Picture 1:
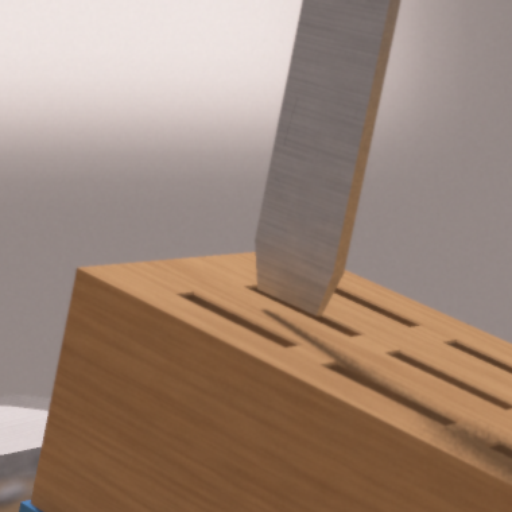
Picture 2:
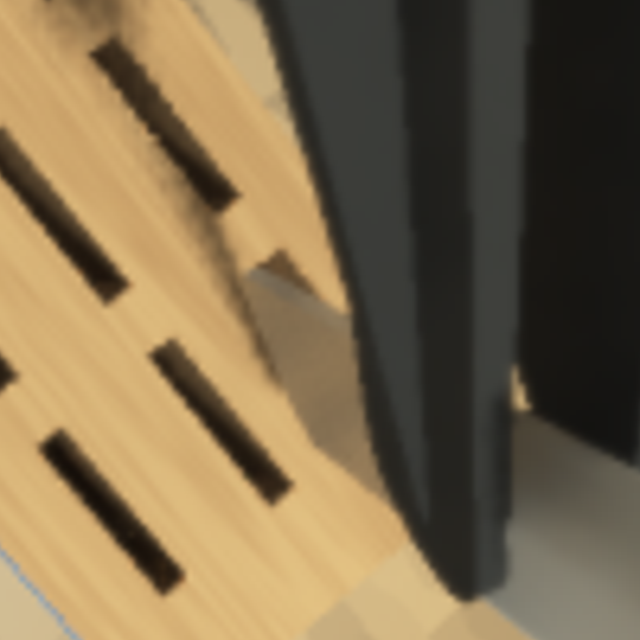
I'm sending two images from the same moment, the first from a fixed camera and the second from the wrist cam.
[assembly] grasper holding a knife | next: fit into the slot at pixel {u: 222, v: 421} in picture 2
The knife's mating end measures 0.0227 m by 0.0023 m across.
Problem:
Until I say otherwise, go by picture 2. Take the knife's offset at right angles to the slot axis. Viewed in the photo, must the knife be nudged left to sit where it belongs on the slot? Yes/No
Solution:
Yes
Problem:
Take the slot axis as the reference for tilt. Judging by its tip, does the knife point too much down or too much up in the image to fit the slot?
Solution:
up
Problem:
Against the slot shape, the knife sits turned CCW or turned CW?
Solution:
CW
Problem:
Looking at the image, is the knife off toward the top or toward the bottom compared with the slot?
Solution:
It's off toward the top of the image.
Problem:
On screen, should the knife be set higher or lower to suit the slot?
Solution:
lower
